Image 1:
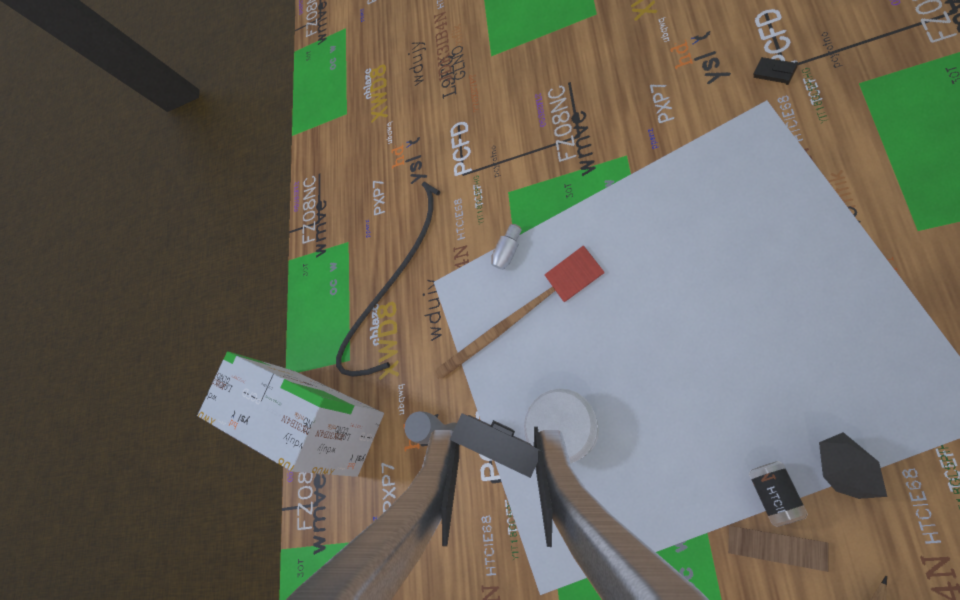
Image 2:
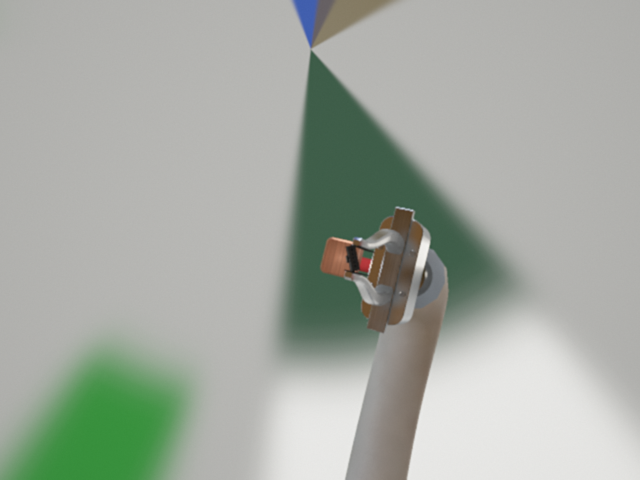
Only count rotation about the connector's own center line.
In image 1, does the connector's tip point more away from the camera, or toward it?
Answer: Away

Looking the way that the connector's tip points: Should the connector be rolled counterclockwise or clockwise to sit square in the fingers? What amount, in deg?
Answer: Counterclockwise, 25 degrees

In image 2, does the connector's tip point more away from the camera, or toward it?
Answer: Toward

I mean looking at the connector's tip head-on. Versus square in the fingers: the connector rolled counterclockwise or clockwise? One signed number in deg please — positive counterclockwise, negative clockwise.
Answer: +25

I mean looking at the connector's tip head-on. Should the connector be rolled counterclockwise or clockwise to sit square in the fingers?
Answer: Clockwise
